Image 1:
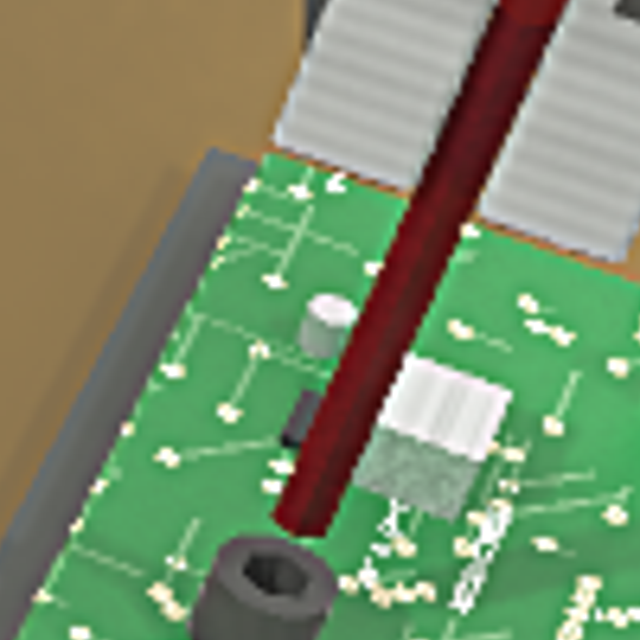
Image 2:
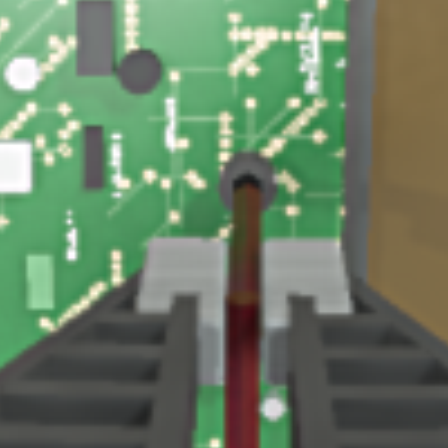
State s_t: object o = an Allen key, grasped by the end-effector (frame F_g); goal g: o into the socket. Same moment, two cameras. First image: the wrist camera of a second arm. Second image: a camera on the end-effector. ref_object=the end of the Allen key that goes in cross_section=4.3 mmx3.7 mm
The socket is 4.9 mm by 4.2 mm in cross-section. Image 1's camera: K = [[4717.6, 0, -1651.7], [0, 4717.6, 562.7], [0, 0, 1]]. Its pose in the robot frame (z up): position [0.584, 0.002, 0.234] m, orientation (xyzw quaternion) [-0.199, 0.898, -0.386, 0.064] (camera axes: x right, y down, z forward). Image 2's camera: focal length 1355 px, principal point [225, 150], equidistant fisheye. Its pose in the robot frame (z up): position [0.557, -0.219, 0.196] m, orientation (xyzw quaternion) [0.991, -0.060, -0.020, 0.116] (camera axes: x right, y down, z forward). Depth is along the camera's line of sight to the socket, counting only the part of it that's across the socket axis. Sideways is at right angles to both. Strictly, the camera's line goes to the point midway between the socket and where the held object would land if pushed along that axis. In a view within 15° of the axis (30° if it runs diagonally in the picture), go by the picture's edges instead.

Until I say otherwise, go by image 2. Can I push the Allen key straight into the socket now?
Yes. It's lined up and straight, so push it straight in.
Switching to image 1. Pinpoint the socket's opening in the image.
[276, 575]
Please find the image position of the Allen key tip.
[300, 522]
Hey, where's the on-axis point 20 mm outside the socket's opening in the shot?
[374, 356]
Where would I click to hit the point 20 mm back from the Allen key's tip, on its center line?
[399, 298]
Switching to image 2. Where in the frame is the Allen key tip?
[247, 198]
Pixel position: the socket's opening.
[247, 188]
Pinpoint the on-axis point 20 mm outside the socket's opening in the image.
[246, 230]
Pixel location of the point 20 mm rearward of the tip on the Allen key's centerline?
[245, 243]
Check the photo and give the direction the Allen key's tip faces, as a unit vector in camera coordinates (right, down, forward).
[0.02, -0.23, 0.97]
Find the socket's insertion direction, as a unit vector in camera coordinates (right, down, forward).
[0.02, -0.23, 0.97]
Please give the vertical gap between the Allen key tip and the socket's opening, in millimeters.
4.9
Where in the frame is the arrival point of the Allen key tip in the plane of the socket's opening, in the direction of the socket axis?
[247, 189]
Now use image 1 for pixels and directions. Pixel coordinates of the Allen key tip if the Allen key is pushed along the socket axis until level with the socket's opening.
[276, 574]
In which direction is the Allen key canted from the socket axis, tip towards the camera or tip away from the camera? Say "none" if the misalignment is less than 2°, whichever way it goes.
none
